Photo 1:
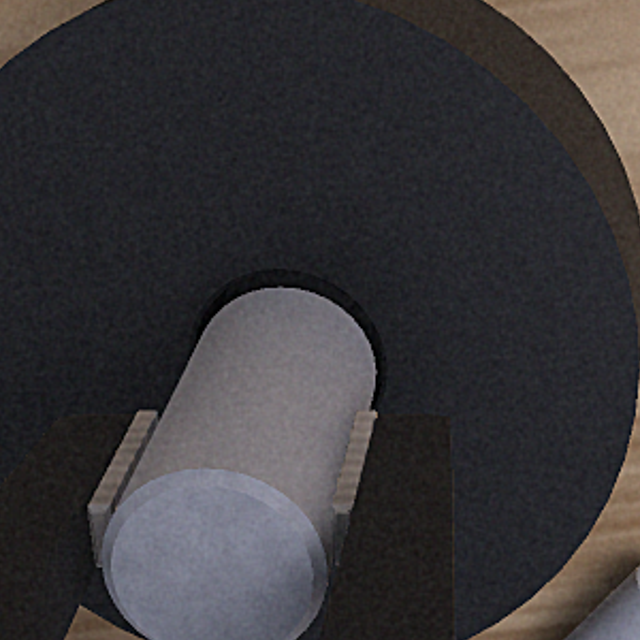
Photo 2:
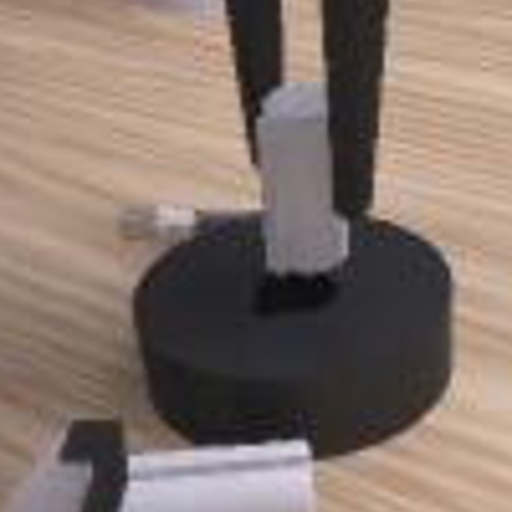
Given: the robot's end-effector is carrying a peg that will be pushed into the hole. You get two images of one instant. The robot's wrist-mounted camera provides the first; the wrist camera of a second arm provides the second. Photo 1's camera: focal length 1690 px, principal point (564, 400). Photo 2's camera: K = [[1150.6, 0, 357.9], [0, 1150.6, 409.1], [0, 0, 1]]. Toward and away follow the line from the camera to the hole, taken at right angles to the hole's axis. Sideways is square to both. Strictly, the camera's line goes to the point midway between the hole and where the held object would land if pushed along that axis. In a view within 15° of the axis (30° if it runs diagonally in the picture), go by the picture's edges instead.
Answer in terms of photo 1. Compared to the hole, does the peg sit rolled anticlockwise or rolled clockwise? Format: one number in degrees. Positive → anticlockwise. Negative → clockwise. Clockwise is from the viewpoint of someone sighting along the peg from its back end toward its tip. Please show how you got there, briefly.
Across its tip, its midline runs from (209, 366) to (366, 366)
Matched to the hole, that would run from (209, 366) to (366, 366)
So it's rolled about 0°
Answer: 0
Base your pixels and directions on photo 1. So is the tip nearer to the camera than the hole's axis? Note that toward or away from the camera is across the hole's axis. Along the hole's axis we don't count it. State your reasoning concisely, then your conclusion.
Photo 1: tip at (288, 366), hole at (287, 364)
Photo 2: tip at (310, 254), hole at (296, 289)
Let g be the gap along the axis, d the offset away from photo 1's camera, and s the offset to the right in photo 1
s ≈ 0.2 mm
In photo 1 it looks 0.2 mm out along the axis: 0.44 g + 0.9 d = 0.2
In photo 2 it looks 7.6 mm out along the axis: 0.86 g - 0.06 d - 0.51 s = 7.6
Solving: g = 8.7 mm, d = -4.0 mm
Answer: Yes
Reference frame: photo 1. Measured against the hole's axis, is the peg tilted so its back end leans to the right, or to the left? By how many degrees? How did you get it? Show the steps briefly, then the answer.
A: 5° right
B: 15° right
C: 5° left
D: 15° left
Tip at (288, 366)
30 mm back along its center line: (232, 519)
If it were straight, that would be at (200, 509)
The difference has a component of 32.4 px to the right
At about 12.66 px/mm, that's 32.4 / 12.66 = 2.6 mm
Its back end leans asin(2.6 / 30) = 5° that way, so its tip points to the left
Answer: A
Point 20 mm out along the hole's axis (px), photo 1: (236, 447)
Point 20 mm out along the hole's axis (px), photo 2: (288, 213)
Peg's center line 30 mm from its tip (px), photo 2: (305, 137)
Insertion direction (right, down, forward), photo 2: [0.05, 0.79, 0.61]
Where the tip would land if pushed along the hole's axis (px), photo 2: (313, 287)
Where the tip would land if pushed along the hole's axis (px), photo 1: (308, 333)
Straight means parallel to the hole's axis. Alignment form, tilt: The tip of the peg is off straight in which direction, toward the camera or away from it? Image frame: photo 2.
The tip is off straight by 5° away from the camera.
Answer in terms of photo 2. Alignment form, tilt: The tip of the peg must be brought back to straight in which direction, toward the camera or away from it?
The tip must be brought back 5° toward the camera.
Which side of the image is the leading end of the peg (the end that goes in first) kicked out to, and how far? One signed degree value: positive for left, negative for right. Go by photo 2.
2°
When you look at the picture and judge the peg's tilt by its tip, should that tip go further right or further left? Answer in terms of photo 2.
The tip should go further right.
